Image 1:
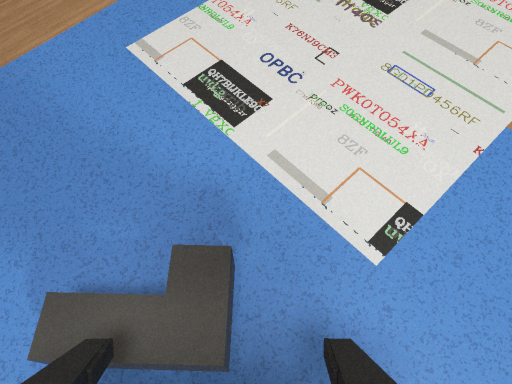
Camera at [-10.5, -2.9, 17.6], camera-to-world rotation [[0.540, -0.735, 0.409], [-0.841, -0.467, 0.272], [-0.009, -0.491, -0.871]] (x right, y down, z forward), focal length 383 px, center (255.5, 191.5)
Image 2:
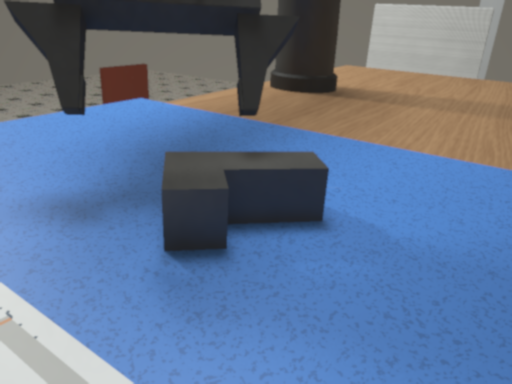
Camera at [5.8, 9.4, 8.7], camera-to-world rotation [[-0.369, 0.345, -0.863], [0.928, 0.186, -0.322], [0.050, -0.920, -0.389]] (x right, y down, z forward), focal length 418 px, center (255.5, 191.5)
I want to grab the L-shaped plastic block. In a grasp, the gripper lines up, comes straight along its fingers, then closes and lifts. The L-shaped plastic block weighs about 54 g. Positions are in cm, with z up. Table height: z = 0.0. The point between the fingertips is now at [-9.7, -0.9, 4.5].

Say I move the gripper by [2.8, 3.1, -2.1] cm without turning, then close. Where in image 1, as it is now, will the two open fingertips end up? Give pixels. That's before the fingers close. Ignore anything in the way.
[123, 250] and [282, 250]

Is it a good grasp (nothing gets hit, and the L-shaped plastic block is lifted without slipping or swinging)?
Yes
